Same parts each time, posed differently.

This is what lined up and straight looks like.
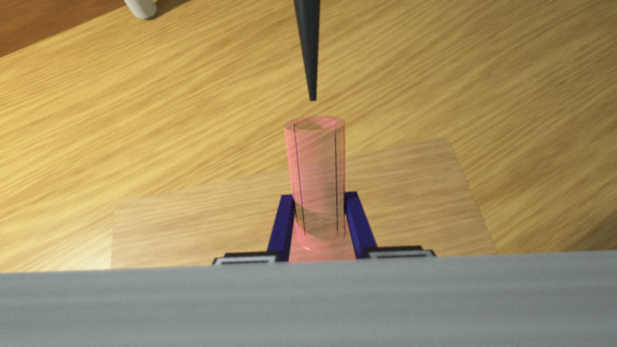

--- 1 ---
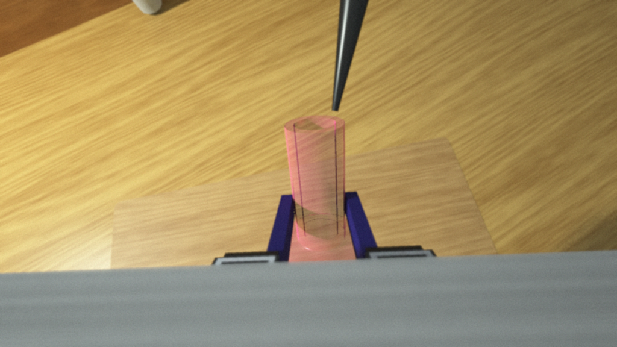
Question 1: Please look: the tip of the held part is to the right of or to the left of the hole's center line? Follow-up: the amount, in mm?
7.3 mm right

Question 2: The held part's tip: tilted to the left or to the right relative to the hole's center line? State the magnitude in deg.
11.9° left

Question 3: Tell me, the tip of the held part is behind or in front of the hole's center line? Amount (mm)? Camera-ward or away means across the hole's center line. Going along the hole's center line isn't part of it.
2.7 mm behind
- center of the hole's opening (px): (314, 123)

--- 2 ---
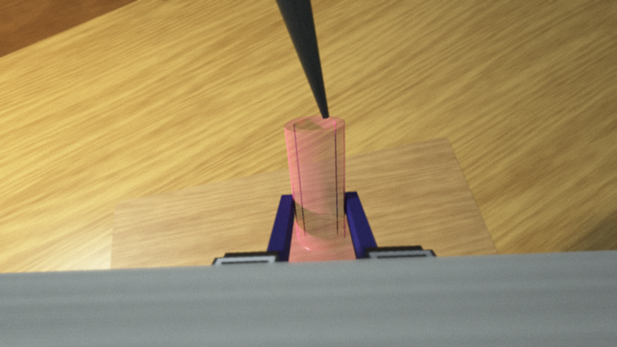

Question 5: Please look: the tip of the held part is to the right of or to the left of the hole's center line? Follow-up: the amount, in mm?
4.1 mm right

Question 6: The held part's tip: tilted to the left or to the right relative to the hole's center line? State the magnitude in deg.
12.6° right

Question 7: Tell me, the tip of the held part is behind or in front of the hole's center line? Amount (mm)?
2.8 mm in front
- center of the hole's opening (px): (314, 123)
